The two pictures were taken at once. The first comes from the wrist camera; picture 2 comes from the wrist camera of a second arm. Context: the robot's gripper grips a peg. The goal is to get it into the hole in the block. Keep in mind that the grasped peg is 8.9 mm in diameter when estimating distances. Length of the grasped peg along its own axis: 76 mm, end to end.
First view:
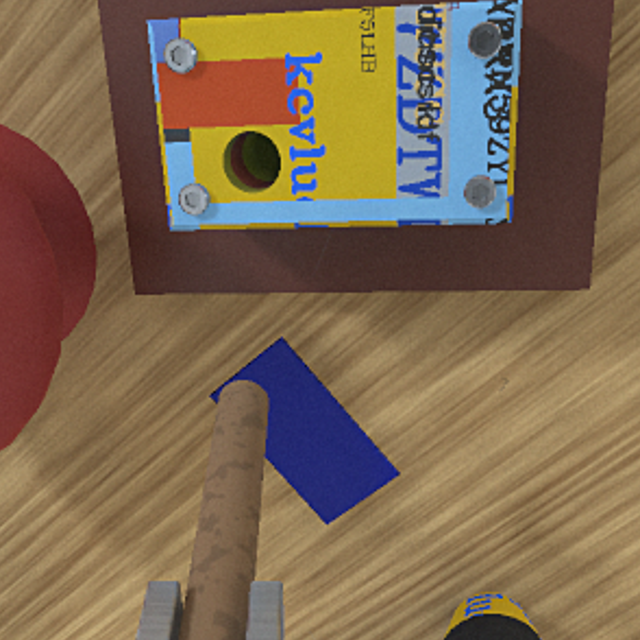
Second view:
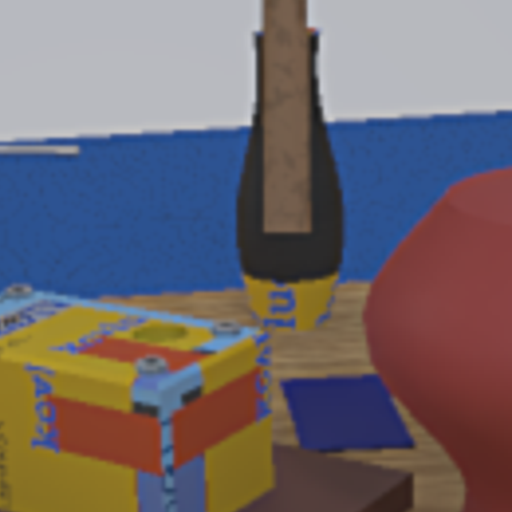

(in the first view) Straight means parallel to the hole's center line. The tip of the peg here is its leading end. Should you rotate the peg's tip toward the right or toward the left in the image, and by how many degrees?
Toward the right, 7.4°
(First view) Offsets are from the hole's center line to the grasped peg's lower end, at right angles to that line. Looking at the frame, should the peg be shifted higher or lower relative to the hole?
Higher
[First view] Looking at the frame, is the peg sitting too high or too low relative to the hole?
Too low
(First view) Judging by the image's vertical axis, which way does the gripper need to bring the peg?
Up
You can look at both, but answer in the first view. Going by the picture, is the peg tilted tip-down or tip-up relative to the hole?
tip-up
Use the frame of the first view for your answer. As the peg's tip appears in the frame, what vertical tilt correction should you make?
Tip tilted down
